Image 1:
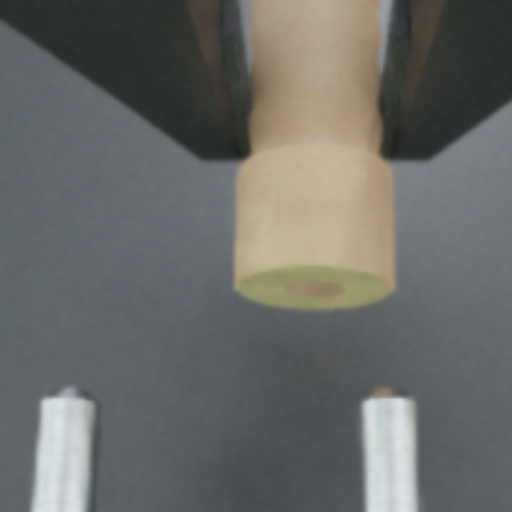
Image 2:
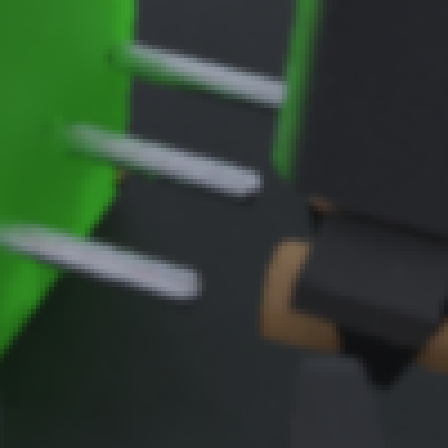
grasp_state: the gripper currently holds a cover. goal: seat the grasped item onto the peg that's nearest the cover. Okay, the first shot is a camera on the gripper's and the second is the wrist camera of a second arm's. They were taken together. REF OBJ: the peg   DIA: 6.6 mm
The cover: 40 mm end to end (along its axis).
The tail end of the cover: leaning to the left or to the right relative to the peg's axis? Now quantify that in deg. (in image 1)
0 degrees
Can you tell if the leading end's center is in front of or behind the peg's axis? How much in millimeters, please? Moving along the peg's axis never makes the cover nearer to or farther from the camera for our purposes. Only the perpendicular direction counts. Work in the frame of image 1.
0.3 mm behind
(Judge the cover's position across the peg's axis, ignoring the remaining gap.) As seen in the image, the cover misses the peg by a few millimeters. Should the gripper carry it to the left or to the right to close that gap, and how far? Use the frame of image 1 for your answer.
To the right, 8.1 mm
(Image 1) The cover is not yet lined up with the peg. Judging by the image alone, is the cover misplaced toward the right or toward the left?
Toward the left
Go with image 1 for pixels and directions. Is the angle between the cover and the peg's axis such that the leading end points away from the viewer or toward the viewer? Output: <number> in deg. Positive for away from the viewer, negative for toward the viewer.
5
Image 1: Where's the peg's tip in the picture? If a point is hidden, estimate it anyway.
[388, 391]
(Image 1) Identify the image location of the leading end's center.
[314, 289]
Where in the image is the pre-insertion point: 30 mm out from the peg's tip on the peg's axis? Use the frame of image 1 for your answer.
[382, 147]
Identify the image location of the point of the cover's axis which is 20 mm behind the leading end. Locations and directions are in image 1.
[315, 126]
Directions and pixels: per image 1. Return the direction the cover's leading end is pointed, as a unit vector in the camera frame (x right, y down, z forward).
[0.00, 0.99, -0.16]
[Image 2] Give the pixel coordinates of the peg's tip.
[198, 293]
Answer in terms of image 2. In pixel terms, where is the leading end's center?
[275, 289]
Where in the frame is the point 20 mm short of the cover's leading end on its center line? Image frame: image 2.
[382, 313]
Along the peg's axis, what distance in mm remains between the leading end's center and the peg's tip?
12.2 mm
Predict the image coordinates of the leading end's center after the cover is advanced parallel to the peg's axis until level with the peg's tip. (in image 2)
[213, 270]
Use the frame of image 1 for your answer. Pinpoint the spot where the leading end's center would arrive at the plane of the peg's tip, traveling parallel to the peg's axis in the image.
[314, 392]
